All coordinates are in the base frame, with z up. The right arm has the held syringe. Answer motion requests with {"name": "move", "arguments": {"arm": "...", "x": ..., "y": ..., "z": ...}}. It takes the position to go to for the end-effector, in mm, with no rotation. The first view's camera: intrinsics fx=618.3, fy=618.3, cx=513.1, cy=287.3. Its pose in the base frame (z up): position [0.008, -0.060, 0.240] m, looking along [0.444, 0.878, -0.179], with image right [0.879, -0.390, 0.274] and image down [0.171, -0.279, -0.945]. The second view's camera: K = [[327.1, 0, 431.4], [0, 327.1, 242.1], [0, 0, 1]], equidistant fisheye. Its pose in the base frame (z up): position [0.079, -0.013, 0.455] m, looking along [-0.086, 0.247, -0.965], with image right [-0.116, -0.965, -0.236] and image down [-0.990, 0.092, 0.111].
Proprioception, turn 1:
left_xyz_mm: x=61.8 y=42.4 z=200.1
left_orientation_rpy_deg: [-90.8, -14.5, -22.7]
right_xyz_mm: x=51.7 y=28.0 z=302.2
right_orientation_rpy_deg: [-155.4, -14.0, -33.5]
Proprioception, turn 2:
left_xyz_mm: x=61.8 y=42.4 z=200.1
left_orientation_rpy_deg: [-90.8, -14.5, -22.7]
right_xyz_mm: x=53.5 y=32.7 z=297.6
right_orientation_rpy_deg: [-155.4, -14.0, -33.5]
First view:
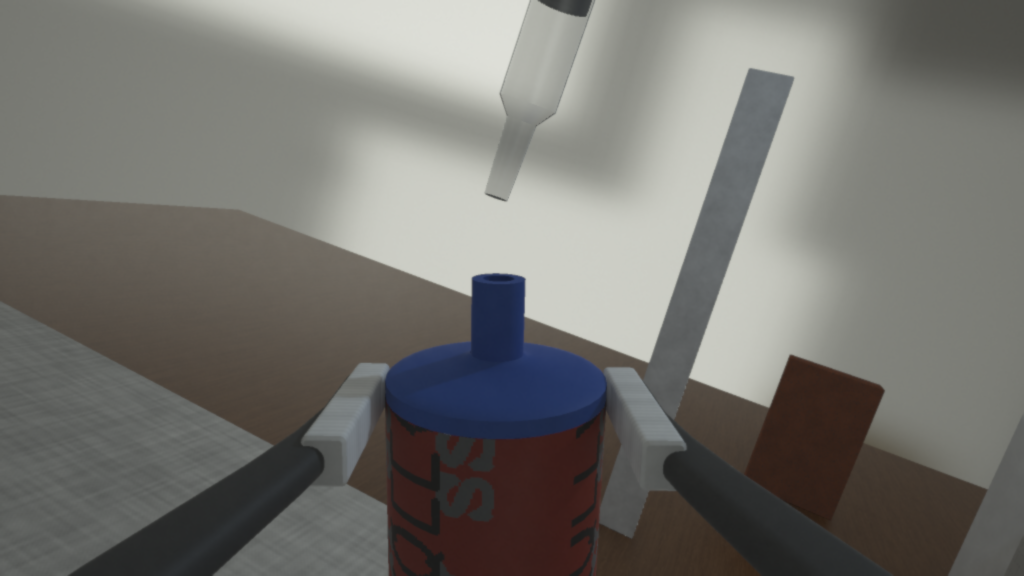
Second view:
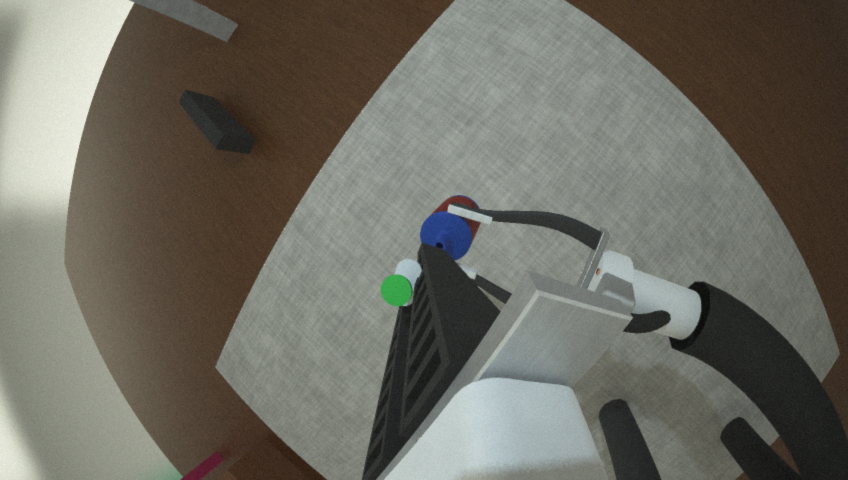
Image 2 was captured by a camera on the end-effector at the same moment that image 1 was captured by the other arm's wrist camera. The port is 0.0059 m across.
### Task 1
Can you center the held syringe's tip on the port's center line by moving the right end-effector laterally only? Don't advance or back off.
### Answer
{"name": "move", "arguments": {"arm": "right", "x": 55.7, "y": 36.1, "z": 297.9}}

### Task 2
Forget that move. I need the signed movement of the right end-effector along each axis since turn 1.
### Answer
x=1.8 y=4.7 z=-4.6

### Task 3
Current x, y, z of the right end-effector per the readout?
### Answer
x=53.5 y=32.7 z=297.6

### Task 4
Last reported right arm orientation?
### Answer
[-155.4, -14.0, -33.5]
